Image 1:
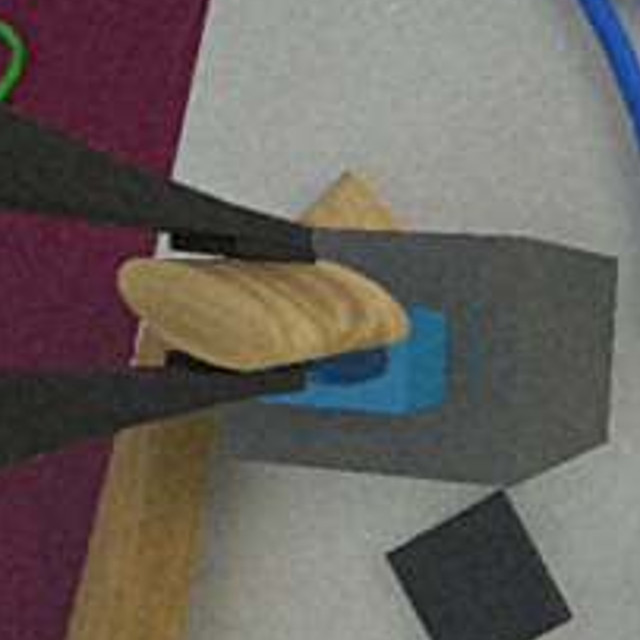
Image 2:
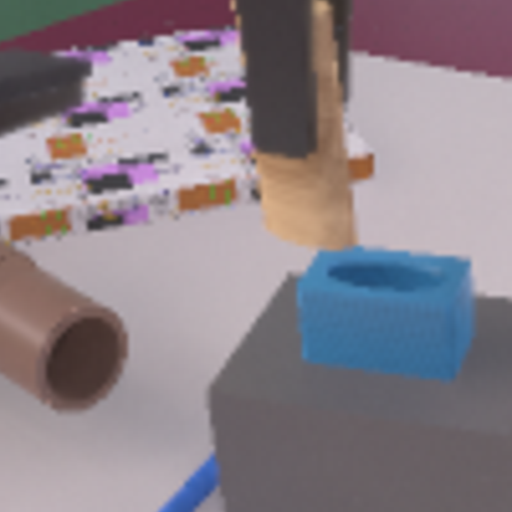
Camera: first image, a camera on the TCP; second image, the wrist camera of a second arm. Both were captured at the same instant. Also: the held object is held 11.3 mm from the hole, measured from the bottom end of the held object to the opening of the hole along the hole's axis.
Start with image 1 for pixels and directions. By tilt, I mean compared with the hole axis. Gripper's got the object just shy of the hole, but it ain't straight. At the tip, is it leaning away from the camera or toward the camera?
Away
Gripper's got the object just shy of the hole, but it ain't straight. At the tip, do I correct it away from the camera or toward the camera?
Toward
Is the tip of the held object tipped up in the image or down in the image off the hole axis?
up
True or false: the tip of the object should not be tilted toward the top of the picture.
True
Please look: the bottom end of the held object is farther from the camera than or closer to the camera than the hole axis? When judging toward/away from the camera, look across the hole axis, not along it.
closer
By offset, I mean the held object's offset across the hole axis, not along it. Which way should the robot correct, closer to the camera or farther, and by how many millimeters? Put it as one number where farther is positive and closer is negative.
+10.0 mm
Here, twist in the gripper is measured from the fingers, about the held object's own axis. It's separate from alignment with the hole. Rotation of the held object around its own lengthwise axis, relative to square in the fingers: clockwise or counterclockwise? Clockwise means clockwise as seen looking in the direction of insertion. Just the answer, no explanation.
clockwise
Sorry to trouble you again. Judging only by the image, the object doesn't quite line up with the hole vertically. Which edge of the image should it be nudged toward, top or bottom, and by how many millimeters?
Bottom, 7.9 mm
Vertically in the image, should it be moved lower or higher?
Lower
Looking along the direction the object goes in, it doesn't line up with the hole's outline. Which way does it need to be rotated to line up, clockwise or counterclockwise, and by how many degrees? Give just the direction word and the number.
counterclockwise 24
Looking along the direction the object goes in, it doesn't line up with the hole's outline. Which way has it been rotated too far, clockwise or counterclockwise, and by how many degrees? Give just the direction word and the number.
clockwise 24
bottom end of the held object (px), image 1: (347, 301)
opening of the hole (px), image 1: (324, 356)
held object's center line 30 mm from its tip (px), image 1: (239, 310)
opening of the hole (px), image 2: (384, 273)
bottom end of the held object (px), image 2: (310, 232)
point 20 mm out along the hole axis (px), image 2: (379, 167)
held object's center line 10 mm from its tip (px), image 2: (302, 176)
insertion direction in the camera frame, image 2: [0.03, 0.95, 0.30]
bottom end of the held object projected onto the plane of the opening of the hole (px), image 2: (315, 292)
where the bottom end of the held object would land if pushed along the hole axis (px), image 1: (383, 302)
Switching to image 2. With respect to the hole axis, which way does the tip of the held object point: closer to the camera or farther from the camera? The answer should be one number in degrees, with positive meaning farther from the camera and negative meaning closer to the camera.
-4
